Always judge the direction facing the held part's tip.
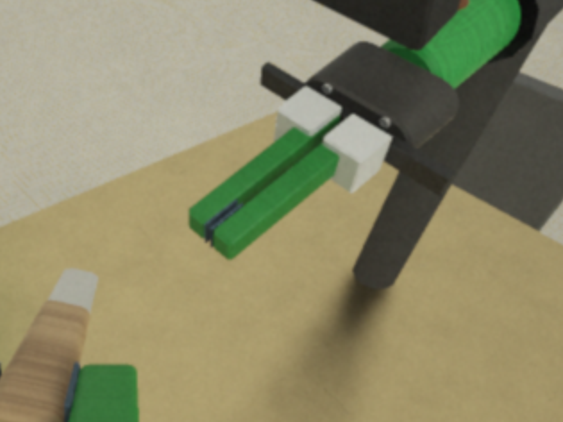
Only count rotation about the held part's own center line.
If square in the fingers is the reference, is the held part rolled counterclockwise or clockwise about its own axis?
Counterclockwise

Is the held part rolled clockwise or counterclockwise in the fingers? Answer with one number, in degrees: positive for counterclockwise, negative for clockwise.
13

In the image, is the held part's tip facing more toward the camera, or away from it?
Away
